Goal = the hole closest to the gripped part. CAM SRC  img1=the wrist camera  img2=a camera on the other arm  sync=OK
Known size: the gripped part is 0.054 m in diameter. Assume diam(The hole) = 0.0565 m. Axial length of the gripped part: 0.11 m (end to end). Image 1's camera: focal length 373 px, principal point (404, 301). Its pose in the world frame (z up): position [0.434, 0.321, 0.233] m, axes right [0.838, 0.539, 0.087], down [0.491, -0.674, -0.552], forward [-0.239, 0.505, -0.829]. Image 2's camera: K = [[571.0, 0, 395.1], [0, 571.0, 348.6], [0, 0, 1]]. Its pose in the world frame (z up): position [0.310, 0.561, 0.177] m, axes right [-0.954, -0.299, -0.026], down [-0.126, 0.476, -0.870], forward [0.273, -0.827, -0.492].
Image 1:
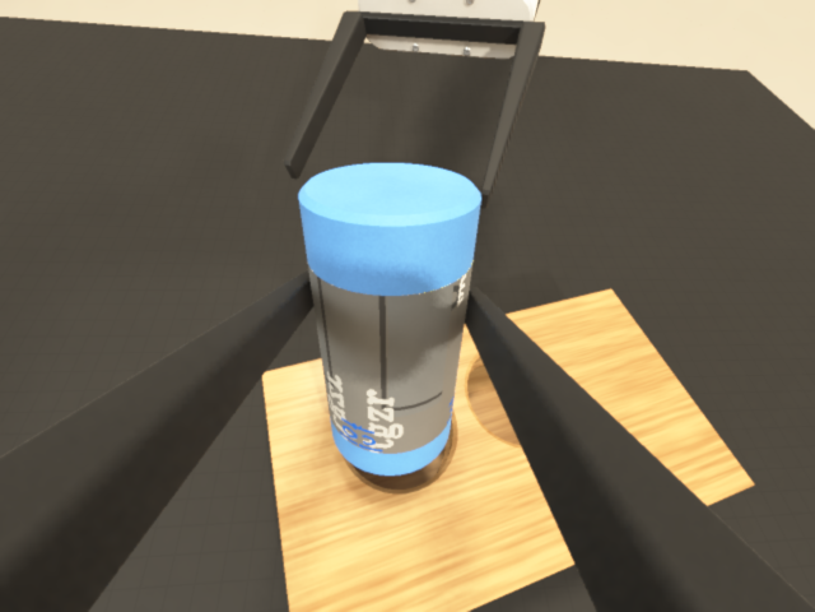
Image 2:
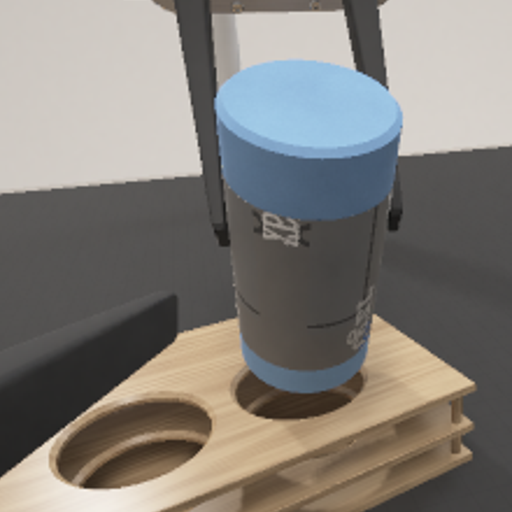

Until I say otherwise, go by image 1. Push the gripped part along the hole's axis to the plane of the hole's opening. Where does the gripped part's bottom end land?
(389, 431)
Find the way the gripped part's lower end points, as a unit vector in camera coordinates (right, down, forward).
[-0.02, 0.83, 0.56]
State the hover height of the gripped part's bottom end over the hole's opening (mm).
15.4 mm
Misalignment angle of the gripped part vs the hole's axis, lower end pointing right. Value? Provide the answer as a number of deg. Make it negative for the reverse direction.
8
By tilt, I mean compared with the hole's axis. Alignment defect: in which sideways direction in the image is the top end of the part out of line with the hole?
Left
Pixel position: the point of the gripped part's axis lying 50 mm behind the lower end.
(391, 339)
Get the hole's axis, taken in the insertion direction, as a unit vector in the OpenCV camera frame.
[-0.09, 0.55, 0.83]
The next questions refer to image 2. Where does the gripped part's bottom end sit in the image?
(305, 344)
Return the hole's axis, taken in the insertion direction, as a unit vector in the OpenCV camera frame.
[0.03, 0.87, 0.49]
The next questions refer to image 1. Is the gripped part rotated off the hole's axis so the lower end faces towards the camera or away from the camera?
Towards
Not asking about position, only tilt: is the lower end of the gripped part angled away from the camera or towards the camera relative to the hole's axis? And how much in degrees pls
Towards, 21 degrees
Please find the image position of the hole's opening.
(398, 426)
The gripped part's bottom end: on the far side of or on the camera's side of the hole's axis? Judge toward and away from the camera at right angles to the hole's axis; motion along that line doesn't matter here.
Camera's side
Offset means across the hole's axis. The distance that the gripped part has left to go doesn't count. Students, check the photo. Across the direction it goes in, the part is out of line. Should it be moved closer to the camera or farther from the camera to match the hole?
Farther
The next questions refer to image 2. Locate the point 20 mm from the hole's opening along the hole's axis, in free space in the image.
(294, 339)
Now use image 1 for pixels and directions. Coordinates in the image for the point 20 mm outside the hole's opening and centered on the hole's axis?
(401, 414)
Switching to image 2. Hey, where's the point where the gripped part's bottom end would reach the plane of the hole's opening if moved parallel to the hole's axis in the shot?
(309, 375)
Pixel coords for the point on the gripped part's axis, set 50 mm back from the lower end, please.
(307, 257)
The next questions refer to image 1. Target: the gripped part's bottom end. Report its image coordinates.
(391, 422)
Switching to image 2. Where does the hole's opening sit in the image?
(299, 379)
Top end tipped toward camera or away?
toward
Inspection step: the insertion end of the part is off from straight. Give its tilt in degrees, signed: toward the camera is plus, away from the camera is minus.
-22°
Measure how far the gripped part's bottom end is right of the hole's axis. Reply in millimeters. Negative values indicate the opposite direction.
4.3
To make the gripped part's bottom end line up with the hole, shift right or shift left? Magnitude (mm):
Left, 4.3 mm
